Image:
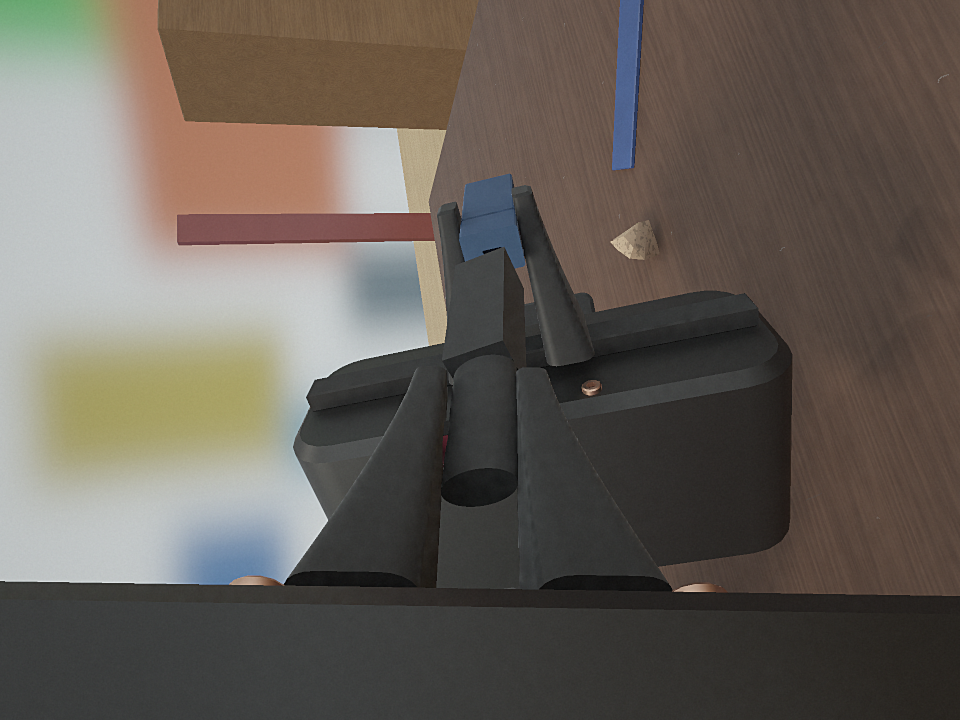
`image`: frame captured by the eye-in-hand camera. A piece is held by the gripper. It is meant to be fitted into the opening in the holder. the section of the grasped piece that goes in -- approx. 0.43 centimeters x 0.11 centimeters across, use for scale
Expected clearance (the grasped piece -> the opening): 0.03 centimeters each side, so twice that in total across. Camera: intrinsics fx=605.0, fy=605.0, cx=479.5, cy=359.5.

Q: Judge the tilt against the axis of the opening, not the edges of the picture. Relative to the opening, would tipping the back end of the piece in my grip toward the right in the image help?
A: Yes
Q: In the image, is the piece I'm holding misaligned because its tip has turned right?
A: Yes
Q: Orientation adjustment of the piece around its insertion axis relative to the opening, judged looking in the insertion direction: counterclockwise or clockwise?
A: clockwise
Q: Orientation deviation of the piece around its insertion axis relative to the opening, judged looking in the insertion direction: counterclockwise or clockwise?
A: counterclockwise
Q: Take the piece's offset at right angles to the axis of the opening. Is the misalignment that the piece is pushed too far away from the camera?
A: No
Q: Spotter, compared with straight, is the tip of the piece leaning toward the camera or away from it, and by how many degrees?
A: Toward the camera, 4.9°
